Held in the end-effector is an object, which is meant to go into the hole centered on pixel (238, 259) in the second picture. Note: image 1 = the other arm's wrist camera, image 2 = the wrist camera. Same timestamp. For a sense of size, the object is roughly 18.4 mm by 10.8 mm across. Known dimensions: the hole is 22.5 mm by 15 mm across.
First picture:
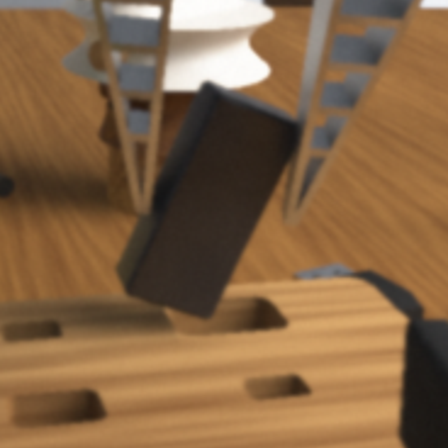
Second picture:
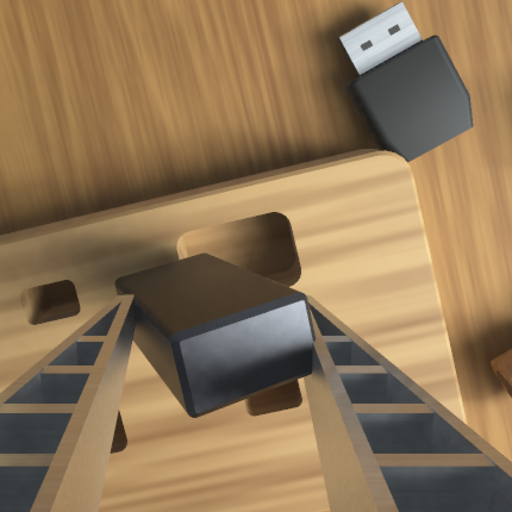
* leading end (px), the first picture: [161, 297]
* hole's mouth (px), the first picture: [226, 315]
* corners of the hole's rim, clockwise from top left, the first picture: [160, 303], [267, 295], [294, 328], [181, 337]
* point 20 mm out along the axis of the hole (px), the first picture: [233, 220]
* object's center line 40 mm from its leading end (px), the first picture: [252, 106]
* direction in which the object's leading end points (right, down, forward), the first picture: [-0.41, 0.87, 0.27]
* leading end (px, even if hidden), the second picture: [167, 292]
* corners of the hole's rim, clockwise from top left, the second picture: [173, 235], [287, 208], [304, 283], [191, 308]
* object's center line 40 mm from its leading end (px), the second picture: [249, 353]
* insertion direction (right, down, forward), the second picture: [0.05, -0.10, 0.99]
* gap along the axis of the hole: 5.9 mm
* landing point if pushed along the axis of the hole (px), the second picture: [171, 284]
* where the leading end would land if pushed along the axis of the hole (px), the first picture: [159, 325]

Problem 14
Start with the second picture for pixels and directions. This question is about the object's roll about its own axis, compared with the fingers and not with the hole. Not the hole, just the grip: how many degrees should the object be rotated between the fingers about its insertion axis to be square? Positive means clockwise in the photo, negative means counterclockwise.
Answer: 13°

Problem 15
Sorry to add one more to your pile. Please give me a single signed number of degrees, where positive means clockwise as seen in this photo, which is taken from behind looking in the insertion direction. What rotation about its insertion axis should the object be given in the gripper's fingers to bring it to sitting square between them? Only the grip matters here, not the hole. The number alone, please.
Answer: 13

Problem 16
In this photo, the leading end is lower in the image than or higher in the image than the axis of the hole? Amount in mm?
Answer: lower, 5.1 mm

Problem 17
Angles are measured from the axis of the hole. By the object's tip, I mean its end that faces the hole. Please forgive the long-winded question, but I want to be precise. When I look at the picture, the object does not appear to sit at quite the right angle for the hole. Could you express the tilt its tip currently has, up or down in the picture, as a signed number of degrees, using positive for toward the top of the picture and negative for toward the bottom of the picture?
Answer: -4°

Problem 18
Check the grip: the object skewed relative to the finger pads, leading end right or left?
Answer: left

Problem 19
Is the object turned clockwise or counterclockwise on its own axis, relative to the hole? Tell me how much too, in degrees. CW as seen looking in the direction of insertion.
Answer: clockwise, 1 degree

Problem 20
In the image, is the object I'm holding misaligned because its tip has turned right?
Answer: No

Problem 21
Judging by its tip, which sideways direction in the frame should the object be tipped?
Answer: Right

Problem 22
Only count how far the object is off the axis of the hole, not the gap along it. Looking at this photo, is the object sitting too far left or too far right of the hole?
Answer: It's sitting too far left.

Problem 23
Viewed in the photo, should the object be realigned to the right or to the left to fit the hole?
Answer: Right
